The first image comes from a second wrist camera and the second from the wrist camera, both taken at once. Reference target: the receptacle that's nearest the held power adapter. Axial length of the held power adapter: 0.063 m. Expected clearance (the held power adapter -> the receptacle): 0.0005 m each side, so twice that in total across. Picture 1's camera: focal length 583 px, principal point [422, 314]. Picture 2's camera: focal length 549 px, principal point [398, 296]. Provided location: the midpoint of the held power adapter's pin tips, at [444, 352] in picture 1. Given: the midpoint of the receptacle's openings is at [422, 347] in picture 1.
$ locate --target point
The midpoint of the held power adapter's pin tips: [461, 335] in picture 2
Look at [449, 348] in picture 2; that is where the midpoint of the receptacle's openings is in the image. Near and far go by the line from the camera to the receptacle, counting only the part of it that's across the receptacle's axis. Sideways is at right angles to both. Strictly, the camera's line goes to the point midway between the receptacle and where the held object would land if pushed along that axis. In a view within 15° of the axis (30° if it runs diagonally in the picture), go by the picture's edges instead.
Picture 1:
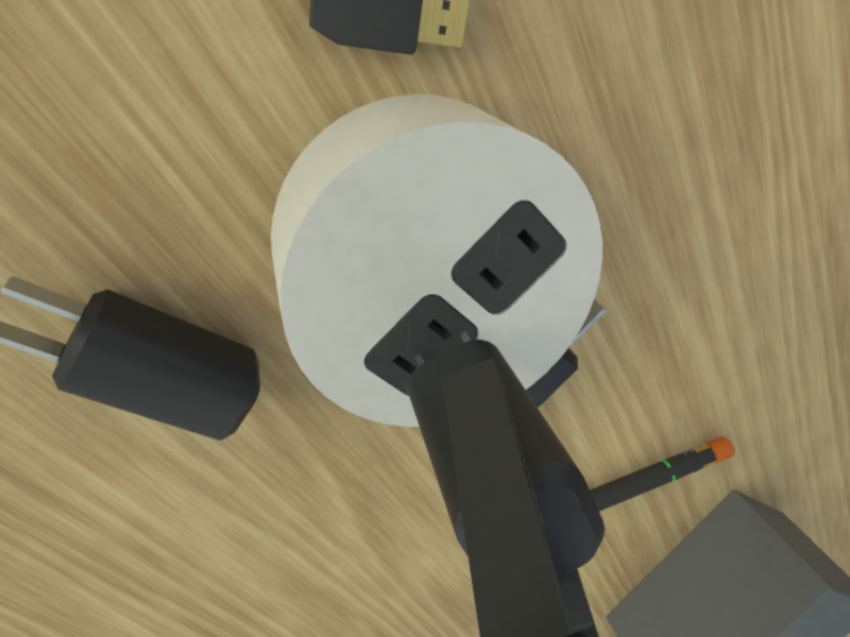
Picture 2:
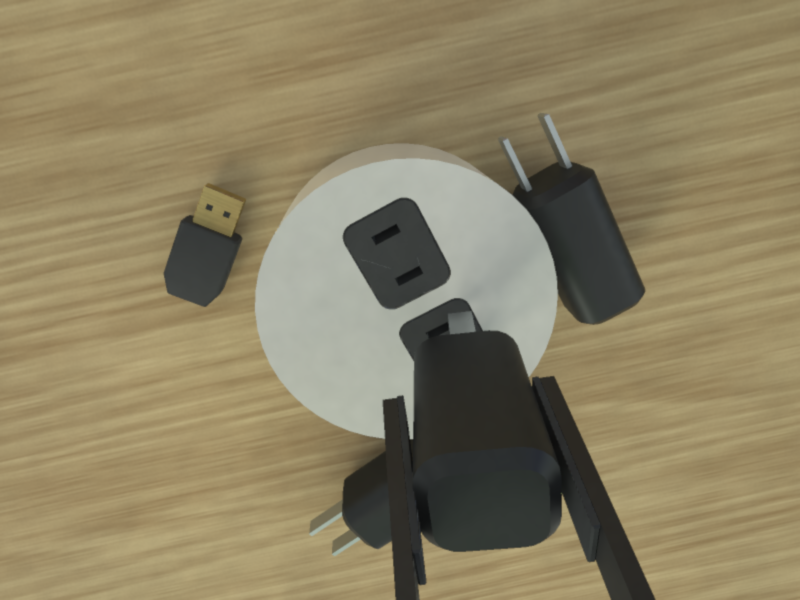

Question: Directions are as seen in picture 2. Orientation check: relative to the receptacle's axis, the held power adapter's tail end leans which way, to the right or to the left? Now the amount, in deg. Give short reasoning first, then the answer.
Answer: Tip at [461, 335]
50 mm back along its center line: [481, 461]
If it were straight, that would be at [508, 449]
The difference has a component of 29.1 px to the left
At about 5.35 px/mm, that's 29.1 / 5.35 = 5.4 mm
Its tail end leans asin(5.4 / 50) = 6° that way, so its tip points to the right
Final answer: 6° left

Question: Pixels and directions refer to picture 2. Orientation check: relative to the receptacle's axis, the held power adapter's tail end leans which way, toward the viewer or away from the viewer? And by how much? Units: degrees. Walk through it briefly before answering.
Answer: Tip at [461, 335]
50 mm back along its center line: [481, 461]
If it were straight, that would be at [508, 449]
The difference has a component of 2.9 px away from the viewer
At about 4.33 px/mm, that's 2.9 / 4.33 = 0.7 mm
Its tail end leans asin(0.7 / 50) = 1° that way, so its tip points toward the viewer
Final answer: 1° away

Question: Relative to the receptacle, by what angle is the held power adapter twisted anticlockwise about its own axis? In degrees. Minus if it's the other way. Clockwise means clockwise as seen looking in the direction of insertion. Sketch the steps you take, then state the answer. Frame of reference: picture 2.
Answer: Across its tip, its midline runs from [450, 336] to [473, 333]
Matched to the receptacle, that would run from [451, 339] to [472, 330]
So it's rolled about 20° clockwise
Final answer: -20

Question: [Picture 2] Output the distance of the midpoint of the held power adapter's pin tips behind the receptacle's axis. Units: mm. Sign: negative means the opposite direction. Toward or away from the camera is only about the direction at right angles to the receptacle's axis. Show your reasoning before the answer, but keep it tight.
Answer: Picture 2: tip at [461, 335], receptacle at [449, 348]
Picture 1: tip at [444, 352], receptacle at [422, 347]
Let g be the gap along the axis, d the offset away from picture 2's camera, and s the offset to the right in picture 2
s ≈ 4.4 mm
In picture 2 it looks -2.4 mm out along the axis: 0.47 g + 0.88 d - 0.03 s = -2.4
In picture 1 it looks 4.4 mm across the axis (right is positive): -0.97 d + 0.24 s = 4.4
Solving: g = 1.6 mm, d = -3.4 mm
Final answer: -3.4

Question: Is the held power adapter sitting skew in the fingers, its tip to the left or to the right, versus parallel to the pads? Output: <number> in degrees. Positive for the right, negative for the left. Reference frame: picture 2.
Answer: 5
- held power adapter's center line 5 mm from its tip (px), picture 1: [449, 362]
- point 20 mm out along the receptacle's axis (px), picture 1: [447, 394]
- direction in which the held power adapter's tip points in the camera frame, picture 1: [-0.20, -0.42, 0.88]
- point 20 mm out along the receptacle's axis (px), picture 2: [462, 385]
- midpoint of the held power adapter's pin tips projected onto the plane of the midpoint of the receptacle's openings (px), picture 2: [460, 332]
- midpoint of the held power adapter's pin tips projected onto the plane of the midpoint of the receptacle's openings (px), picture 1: [442, 349]

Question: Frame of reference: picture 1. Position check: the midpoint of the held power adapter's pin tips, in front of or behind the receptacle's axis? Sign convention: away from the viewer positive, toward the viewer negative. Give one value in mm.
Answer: 3.6

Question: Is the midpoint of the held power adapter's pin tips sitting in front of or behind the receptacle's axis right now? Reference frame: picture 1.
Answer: behind
